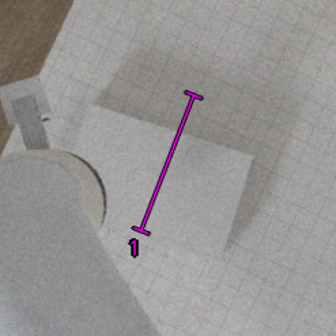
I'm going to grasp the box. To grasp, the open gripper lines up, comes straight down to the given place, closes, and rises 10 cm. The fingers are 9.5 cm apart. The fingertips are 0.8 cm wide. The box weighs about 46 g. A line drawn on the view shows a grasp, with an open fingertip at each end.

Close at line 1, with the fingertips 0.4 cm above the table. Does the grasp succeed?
No
